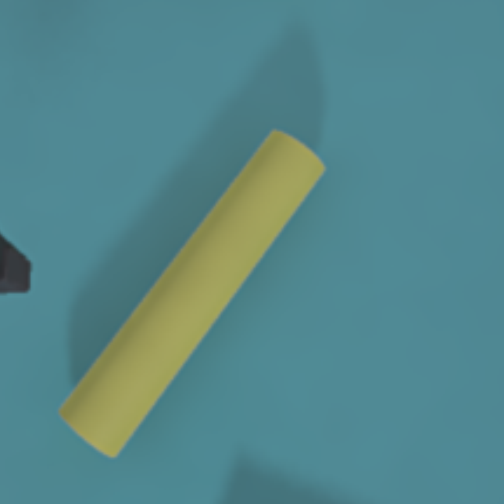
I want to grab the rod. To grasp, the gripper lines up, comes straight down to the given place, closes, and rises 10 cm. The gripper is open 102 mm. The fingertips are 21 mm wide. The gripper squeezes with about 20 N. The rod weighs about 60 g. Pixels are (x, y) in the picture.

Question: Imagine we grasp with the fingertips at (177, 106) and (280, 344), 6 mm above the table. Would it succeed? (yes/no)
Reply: yes
